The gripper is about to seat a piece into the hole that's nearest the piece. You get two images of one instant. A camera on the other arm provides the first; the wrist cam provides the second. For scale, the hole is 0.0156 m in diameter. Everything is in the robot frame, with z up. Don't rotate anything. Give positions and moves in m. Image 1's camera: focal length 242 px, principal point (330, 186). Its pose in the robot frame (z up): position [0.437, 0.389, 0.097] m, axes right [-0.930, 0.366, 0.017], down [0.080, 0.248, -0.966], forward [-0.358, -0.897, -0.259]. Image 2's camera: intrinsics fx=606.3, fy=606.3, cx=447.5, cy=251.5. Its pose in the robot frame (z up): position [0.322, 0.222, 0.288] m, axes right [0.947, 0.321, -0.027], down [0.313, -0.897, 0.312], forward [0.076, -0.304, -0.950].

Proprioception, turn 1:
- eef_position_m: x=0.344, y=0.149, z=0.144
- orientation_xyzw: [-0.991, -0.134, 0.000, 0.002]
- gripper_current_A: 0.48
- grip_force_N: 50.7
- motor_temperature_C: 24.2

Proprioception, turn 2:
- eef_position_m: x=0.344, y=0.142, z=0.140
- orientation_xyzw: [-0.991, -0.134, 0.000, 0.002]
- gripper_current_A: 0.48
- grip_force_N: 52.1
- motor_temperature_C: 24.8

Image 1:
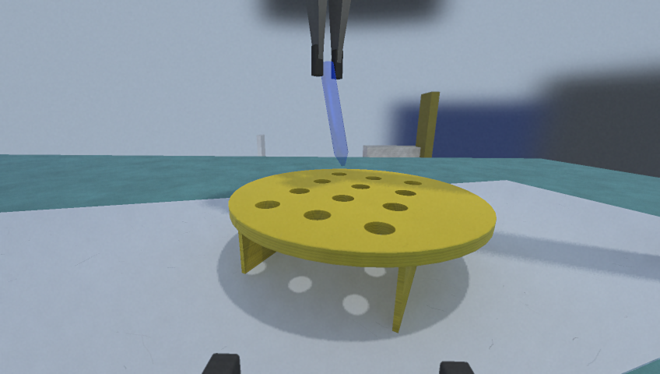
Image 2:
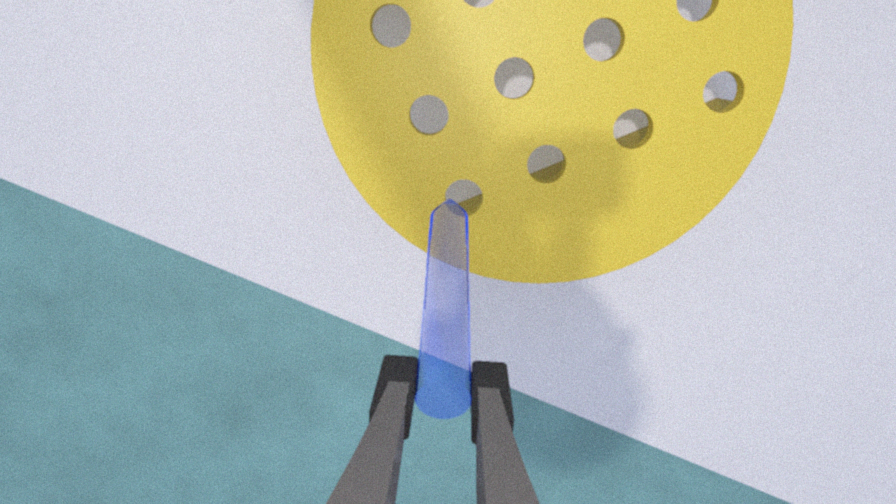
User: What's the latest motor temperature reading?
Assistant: 24.8 C

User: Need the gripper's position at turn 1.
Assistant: x=0.344, y=0.149, z=0.144

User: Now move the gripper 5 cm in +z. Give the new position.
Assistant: x=0.344, y=0.142, z=0.190
